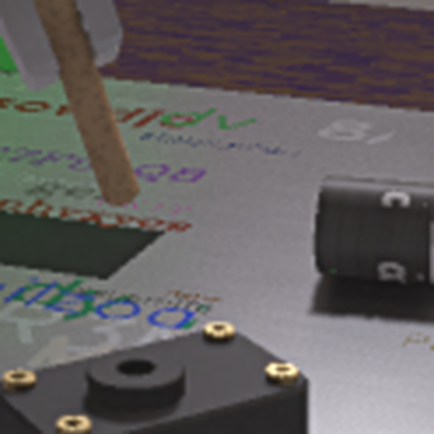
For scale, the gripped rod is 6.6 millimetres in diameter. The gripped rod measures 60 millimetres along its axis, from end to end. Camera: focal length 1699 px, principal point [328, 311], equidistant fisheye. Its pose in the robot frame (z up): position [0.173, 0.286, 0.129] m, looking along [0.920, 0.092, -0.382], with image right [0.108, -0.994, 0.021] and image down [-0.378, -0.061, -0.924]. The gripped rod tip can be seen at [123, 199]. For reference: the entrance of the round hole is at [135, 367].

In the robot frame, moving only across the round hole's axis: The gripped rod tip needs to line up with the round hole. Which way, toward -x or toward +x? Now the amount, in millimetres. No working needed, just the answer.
0 mm

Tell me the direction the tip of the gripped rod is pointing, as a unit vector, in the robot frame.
[0.19, -0.25, -0.95]

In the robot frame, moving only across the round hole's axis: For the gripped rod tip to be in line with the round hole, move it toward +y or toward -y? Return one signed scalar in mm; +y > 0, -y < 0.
-1

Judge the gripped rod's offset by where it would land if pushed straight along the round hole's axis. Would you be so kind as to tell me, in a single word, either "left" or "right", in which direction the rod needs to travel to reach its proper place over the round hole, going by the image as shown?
right

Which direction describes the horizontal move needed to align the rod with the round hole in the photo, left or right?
Right

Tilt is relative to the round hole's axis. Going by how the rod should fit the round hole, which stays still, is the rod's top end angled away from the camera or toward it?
The top end is angled 8 degrees toward the camera.

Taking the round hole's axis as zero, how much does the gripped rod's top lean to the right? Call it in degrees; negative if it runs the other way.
-17

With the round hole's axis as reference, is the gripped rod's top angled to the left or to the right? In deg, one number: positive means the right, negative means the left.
-17

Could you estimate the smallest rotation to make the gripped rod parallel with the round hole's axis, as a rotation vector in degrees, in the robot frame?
[15, 11, 0]

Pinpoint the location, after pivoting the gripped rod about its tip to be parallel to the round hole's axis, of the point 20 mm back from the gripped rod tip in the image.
[121, 87]

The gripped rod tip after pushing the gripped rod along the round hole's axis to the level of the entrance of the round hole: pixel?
[128, 366]
